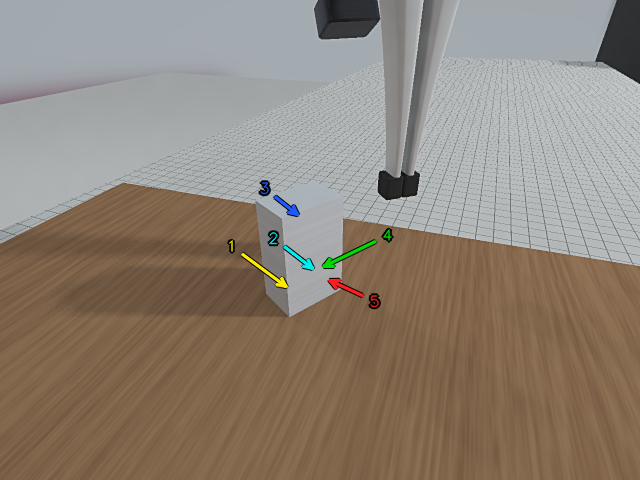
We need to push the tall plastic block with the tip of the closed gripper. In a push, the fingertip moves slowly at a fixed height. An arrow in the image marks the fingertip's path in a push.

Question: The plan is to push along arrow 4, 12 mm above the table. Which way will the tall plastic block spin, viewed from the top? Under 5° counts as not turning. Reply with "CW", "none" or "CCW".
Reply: none

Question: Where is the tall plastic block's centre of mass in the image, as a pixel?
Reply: (302, 248)
